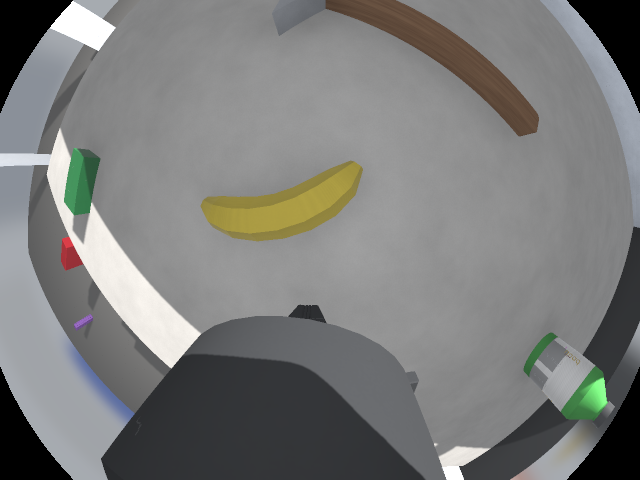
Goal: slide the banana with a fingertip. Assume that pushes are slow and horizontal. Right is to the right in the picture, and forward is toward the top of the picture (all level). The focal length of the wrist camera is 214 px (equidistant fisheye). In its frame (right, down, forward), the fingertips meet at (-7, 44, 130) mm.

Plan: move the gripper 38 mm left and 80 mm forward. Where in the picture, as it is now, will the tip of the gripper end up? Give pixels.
(241, 180)

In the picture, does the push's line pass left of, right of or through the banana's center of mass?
Left of it

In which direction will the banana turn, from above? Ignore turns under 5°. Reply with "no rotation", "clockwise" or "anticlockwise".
clockwise

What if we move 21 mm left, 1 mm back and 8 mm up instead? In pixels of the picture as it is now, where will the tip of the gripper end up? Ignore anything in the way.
(273, 315)

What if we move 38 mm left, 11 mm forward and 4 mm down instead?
(250, 288)

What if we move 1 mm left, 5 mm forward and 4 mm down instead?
(307, 300)

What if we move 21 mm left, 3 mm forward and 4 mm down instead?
(276, 301)

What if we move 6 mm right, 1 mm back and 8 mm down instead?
(319, 304)

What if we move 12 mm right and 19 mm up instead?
(328, 326)
